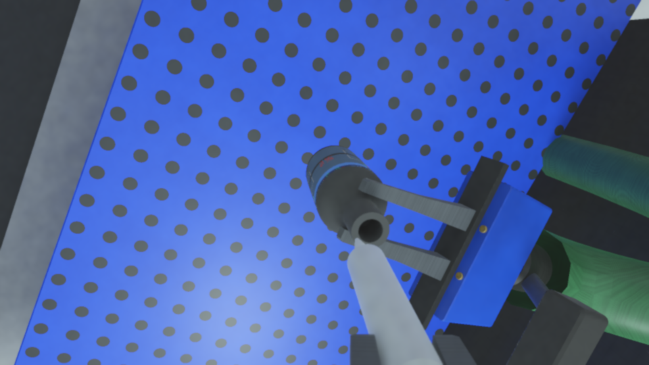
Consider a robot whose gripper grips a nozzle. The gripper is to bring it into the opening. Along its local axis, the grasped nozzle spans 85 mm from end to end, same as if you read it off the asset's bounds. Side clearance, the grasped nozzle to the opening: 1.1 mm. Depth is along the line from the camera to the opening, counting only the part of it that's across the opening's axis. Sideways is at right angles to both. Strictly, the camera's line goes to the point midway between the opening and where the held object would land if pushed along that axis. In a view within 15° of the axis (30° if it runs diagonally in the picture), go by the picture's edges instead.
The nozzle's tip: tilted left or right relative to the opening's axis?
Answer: right
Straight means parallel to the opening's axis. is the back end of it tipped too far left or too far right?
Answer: left
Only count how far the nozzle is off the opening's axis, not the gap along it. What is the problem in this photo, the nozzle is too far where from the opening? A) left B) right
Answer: A
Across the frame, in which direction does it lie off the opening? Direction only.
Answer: left
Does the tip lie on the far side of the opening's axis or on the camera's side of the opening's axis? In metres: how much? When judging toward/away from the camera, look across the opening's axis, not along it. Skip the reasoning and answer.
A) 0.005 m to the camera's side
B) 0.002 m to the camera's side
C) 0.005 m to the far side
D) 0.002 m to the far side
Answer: A
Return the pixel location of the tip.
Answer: (357, 239)
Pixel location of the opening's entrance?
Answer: (370, 230)
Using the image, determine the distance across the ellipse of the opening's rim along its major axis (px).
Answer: 25 px
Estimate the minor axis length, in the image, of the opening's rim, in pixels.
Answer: 23 px
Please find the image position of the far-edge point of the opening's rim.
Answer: (376, 240)
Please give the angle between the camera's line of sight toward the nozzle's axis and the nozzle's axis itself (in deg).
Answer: 26°
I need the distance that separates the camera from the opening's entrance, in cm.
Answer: 18.9 cm
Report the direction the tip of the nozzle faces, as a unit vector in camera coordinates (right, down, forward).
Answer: [-0.10, -0.28, 0.96]
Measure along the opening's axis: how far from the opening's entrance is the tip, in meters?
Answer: 0.010 m
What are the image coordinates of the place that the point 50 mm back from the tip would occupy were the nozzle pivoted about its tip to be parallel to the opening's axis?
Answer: (390, 303)
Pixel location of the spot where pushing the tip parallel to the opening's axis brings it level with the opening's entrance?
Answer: (352, 231)
